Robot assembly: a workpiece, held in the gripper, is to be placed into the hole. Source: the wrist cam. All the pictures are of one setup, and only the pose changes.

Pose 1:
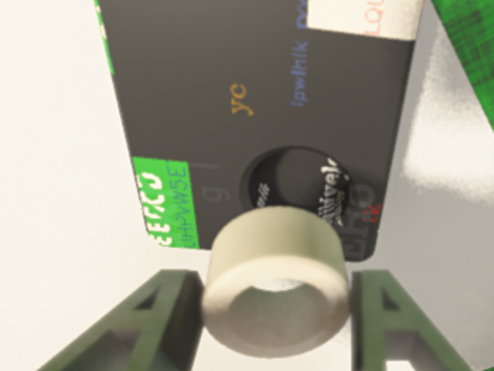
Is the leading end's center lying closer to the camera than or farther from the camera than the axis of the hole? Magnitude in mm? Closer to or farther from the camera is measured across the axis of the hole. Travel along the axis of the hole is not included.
6.7 mm closer
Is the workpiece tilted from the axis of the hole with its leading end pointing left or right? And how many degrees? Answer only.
9 degrees left

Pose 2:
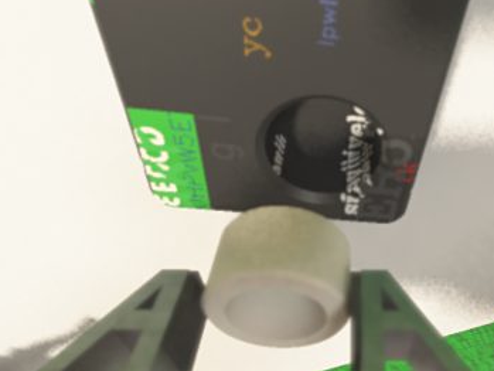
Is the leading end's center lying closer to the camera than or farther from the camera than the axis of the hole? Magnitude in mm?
4.7 mm farther
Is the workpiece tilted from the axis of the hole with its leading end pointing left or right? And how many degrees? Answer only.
0 degrees
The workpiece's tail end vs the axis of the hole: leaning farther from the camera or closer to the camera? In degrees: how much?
0 degrees

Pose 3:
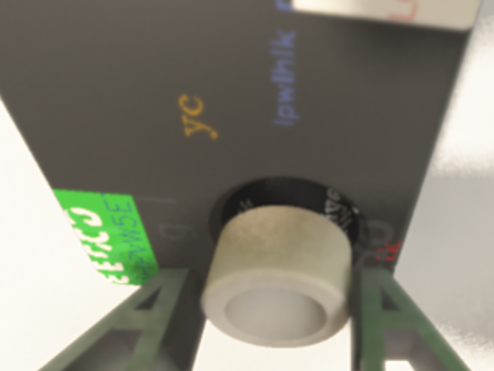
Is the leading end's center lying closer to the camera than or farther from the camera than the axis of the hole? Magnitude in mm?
0.8 mm farther
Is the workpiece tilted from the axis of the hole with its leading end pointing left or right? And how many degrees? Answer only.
0 degrees
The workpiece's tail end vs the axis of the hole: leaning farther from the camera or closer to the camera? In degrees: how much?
0 degrees

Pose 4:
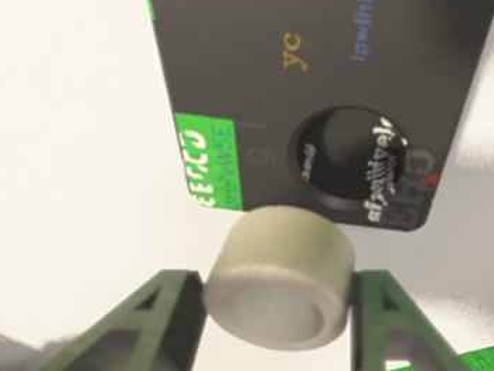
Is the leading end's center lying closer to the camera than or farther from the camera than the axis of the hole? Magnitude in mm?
2.3 mm farther
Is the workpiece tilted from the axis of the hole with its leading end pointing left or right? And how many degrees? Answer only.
2 degrees right

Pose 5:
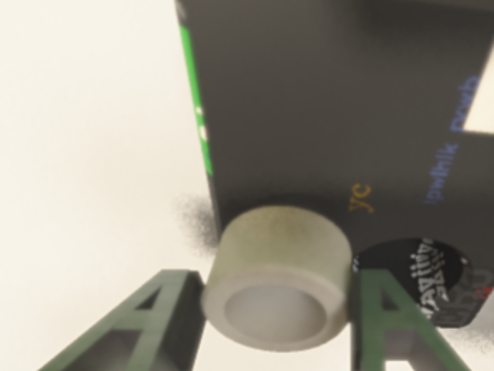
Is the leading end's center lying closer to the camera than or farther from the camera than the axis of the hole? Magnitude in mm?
18.6 mm closer
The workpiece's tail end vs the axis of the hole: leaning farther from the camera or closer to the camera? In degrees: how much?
4 degrees closer

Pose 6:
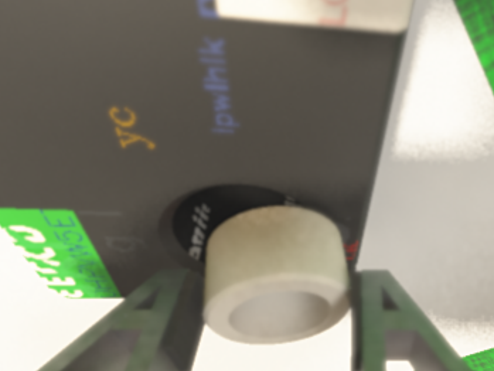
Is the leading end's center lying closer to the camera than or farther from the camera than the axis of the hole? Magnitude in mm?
1.5 mm closer
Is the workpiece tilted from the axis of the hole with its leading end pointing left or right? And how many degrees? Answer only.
7 degrees left
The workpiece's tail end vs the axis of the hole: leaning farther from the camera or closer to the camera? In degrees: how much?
2 degrees farther

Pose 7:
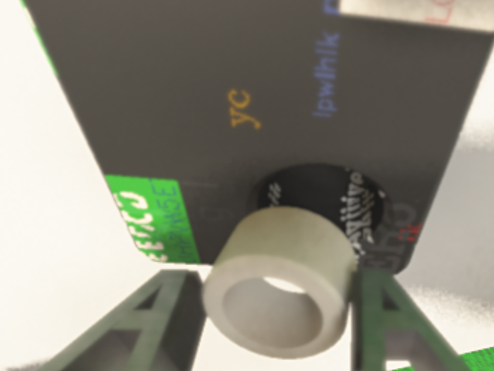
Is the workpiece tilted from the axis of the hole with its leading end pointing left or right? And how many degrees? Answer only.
9 degrees right
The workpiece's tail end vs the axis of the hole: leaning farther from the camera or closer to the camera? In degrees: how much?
13 degrees closer
